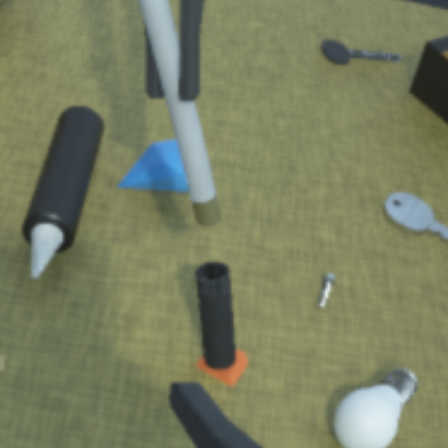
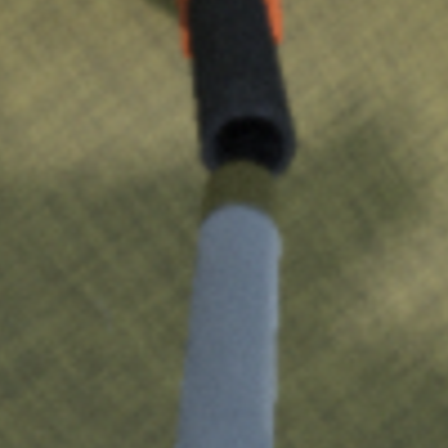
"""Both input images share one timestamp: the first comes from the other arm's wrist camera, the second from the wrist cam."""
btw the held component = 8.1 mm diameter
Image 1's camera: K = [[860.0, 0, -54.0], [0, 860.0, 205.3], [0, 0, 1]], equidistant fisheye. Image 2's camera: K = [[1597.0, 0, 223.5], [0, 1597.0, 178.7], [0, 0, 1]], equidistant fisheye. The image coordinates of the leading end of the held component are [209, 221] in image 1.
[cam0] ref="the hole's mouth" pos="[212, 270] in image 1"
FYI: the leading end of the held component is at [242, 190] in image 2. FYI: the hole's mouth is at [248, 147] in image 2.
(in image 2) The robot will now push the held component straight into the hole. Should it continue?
No. Tilt the held component's tail end 6° right, pivoting on its leading end. Shift the held component 1.4 mm right and 4.0 mm farther from the camera. Then slide it straight in.
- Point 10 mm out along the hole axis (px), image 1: [209, 245]
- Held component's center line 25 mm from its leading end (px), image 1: [193, 152]
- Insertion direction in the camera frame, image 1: [0.25, 0.83, 0.49]
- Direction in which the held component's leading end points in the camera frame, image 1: [0.34, 0.84, 0.42]
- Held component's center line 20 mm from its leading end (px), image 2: [234, 300]
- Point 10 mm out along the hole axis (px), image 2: [255, 191]
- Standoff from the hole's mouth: 16.3 mm
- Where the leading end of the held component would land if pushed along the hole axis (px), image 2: [231, 118]
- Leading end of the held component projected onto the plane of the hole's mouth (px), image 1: [213, 262]
